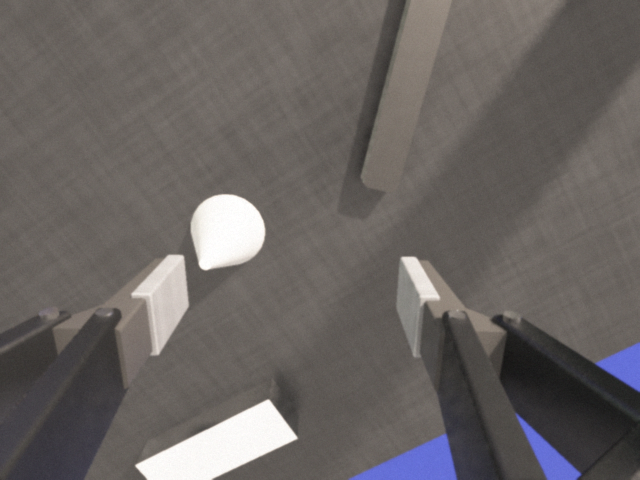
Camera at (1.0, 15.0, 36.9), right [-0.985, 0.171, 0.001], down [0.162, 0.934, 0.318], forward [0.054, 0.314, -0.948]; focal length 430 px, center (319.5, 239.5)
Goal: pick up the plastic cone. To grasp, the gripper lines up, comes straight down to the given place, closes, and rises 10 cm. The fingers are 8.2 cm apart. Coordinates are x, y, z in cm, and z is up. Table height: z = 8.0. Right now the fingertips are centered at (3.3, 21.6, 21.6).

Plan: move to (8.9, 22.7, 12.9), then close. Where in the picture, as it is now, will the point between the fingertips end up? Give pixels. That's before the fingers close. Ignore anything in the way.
(211, 254)

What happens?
It's held firmly, and lifts cleanly.
